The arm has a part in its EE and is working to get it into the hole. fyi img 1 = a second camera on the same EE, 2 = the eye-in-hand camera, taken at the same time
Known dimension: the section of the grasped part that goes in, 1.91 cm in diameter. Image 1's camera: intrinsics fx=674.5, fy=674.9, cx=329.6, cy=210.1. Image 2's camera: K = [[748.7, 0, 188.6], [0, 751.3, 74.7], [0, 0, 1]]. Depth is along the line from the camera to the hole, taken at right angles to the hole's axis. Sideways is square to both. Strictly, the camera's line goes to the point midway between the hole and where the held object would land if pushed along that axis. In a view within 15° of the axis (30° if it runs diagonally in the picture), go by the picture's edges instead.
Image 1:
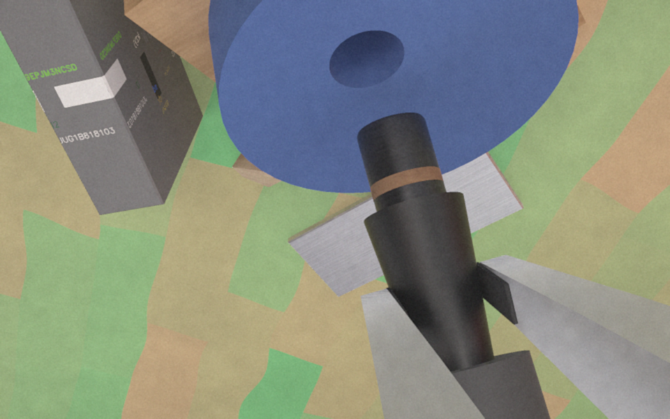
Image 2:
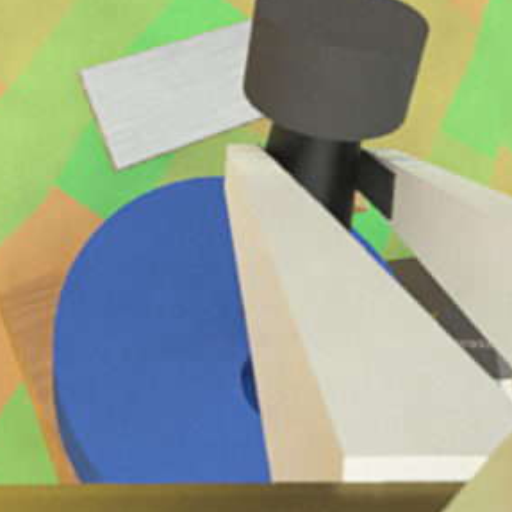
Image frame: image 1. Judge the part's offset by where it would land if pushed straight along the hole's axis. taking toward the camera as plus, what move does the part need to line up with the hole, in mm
+11.9 mm
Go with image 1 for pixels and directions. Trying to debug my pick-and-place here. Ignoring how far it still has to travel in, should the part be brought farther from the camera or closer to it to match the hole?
Closer
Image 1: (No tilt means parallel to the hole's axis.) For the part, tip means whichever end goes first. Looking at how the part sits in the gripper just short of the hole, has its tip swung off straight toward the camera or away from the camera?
Its tip has swung 20° toward the camera.
